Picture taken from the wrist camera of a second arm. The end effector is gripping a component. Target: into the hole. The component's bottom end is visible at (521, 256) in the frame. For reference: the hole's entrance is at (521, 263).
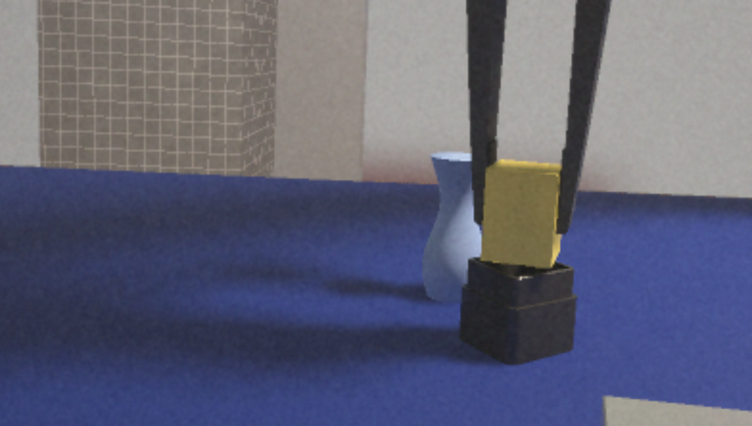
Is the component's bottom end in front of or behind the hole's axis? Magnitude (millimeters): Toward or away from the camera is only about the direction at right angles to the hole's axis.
Can't tell exactly from this view: probably between 11.0 mm in front and 2.0 mm behind. I'd look again from closer, or from another side.
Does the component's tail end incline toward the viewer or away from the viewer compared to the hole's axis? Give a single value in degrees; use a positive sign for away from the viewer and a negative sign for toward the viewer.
0
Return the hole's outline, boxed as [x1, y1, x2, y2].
[471, 251, 571, 277]
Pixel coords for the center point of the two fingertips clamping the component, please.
(522, 227)
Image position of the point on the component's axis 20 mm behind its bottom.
(524, 210)
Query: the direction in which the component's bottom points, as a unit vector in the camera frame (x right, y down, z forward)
[-0.06, 0.99, 0.13]
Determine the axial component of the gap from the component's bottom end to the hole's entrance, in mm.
3.1
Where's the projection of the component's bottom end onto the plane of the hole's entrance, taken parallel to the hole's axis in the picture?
(520, 263)
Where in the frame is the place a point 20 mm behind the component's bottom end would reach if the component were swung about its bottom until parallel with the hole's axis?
(524, 210)
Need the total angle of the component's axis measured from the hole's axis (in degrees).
0
